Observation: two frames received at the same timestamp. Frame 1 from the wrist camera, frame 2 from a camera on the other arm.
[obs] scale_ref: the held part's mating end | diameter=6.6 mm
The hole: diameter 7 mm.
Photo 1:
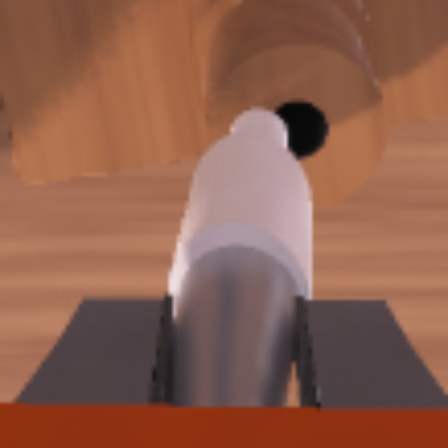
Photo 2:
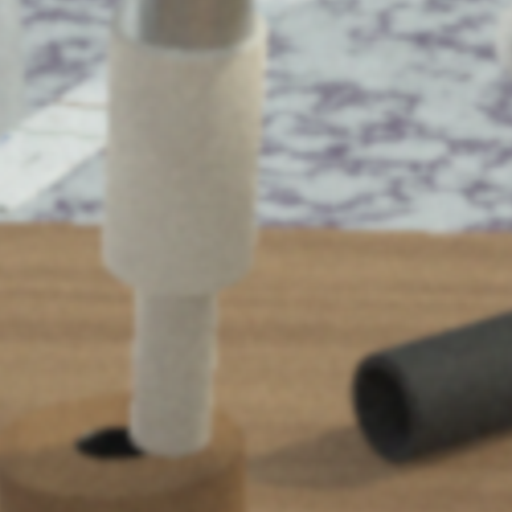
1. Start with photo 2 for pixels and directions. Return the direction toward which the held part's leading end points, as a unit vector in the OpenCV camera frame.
[-0.06, 0.86, 0.51]
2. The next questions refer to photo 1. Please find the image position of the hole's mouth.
(296, 130)
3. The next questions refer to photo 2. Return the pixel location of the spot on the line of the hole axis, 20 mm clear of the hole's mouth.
(103, 215)
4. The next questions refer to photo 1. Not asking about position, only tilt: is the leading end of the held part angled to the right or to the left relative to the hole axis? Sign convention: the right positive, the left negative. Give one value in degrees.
5
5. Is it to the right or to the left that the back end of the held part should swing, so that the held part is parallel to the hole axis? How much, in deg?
5° right
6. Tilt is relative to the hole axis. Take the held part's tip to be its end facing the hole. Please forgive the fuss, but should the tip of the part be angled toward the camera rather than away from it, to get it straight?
Yes
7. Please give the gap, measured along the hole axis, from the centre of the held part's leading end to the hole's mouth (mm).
1
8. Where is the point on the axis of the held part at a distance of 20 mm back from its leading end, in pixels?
(249, 215)
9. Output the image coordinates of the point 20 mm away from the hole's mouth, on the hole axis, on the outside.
(315, 226)
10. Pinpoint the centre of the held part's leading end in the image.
(258, 135)
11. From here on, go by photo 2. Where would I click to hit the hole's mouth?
(117, 442)
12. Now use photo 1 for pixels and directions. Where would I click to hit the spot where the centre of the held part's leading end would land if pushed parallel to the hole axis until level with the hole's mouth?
(258, 133)
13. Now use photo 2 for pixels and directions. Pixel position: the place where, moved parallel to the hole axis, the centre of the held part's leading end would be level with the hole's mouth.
(171, 442)
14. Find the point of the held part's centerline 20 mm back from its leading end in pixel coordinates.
(179, 218)
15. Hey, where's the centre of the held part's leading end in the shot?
(170, 437)
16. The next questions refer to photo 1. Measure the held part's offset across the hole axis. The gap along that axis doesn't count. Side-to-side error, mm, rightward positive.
-4 mm
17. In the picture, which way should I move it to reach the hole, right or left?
right
